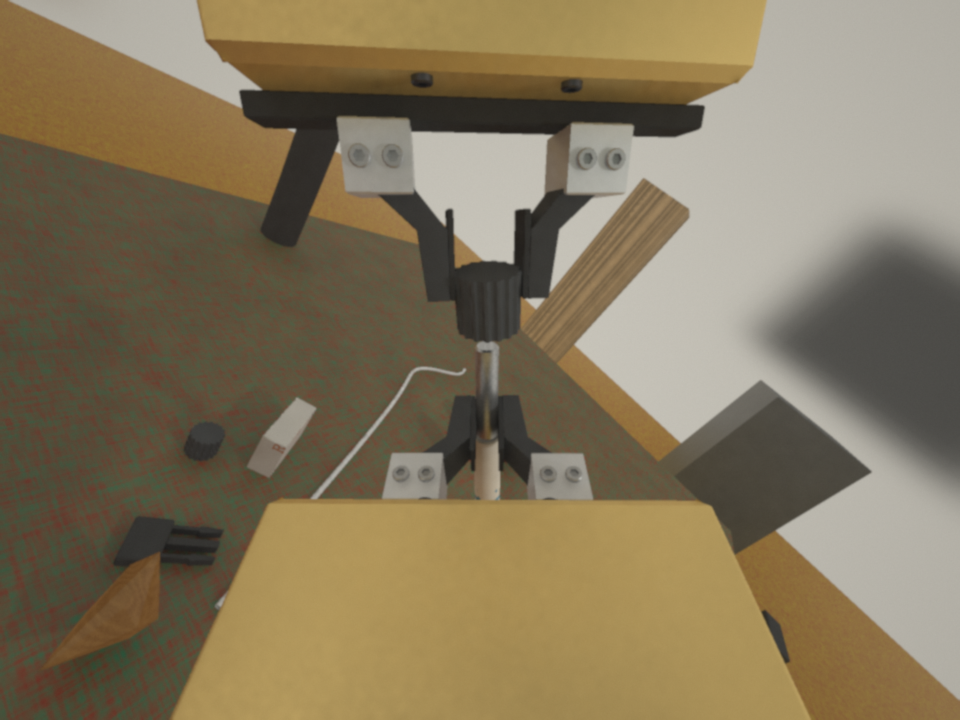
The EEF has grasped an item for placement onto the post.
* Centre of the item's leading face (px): [488, 327]
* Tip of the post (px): [486, 345]
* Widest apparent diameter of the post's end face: 20 px
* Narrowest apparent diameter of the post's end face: 9 px
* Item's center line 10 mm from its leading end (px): [487, 299]
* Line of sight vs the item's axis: 63 degrees
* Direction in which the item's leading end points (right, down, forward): [0.04, 0.85, 0.52]
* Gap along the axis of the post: 10.4 mm
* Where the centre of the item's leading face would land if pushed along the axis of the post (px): [488, 355]
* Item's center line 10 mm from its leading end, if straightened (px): [488, 298]

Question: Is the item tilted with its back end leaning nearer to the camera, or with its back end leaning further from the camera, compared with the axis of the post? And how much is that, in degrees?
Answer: 3 degrees nearer

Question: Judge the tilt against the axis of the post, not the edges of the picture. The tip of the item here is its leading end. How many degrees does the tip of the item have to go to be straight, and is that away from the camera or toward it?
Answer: 3°, toward the camera

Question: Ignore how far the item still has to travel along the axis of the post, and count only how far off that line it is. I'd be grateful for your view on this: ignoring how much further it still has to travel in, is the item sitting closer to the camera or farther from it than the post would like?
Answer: closer

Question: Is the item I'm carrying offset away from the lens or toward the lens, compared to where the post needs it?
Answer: It's offset toward the lens.
